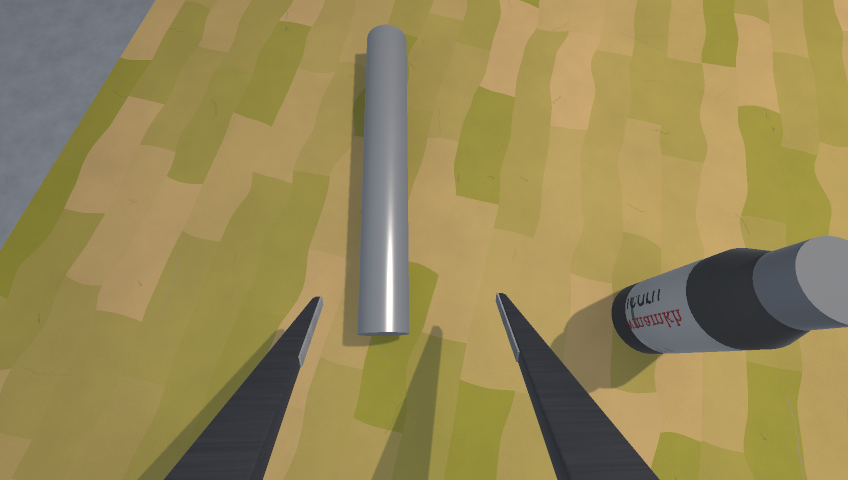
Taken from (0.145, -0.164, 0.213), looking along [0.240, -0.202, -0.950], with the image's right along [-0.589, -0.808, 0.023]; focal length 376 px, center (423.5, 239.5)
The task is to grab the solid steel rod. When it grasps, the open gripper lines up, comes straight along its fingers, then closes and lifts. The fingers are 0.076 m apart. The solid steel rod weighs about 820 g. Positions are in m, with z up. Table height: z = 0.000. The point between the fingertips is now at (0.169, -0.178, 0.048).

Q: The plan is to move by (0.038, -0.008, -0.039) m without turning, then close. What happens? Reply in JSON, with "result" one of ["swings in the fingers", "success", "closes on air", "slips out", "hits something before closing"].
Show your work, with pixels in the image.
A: Open fingertips: (316, 248) and (450, 246)
Their height above the table: 0.008 m
Way in: clear.
The fingers overlap it by 0.028 m from their tips.
Width at the pads: 0.026 m
Once gripped, the pads press on it head-on.
Weight: about 820 g
Center of mass: (385, 168)
That's more twist than the pads can resist.
Answer: {"result": "swings in the fingers"}
